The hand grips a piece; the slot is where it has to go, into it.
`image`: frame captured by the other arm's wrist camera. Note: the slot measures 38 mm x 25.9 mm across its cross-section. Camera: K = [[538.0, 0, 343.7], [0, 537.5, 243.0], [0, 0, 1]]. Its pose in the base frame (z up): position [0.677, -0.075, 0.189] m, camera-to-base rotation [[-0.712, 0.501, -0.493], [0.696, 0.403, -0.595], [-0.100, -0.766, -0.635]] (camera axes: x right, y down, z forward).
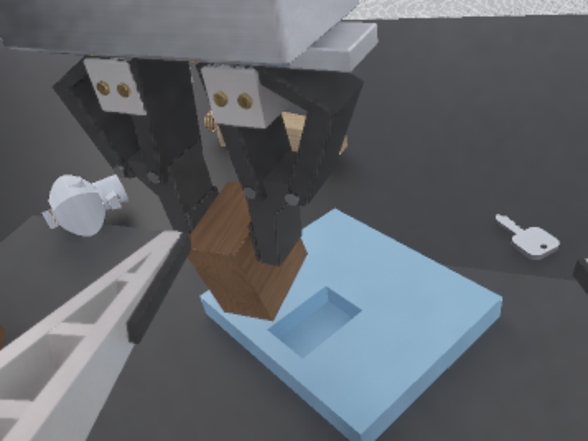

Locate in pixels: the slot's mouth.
(315, 319)
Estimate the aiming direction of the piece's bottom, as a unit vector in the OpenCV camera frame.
[0.23, 0.67, 0.71]
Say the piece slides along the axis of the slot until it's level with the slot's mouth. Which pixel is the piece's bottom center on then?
(281, 334)
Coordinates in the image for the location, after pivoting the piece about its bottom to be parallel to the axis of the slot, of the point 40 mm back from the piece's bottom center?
(246, 205)
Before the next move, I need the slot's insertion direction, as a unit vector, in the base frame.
[0.00, 0.00, -1.00]
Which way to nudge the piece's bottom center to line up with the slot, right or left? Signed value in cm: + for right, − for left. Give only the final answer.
1.7
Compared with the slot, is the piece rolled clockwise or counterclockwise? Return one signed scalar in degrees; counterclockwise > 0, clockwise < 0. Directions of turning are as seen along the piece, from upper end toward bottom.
24
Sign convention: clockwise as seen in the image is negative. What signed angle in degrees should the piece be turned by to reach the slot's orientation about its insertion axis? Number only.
-24
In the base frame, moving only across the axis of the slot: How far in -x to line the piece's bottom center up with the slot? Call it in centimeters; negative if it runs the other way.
1.7
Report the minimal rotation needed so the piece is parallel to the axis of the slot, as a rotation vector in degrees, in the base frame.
[-1, -10, 0]
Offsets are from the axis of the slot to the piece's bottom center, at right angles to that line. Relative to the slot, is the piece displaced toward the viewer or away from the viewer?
Toward the viewer
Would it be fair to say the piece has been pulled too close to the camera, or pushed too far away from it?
pulled
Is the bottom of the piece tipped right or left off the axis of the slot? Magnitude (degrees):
right, 9 deg
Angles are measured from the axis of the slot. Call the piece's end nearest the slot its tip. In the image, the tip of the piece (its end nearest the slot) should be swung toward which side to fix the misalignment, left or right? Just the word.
left
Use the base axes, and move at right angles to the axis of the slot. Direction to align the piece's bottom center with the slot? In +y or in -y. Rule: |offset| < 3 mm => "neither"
+y
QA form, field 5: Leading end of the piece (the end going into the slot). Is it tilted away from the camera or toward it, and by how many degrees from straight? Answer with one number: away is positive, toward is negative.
5°
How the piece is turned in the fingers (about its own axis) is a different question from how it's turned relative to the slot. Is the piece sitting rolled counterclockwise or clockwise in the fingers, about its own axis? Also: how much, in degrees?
0 deg
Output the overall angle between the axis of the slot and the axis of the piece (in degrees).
10 deg
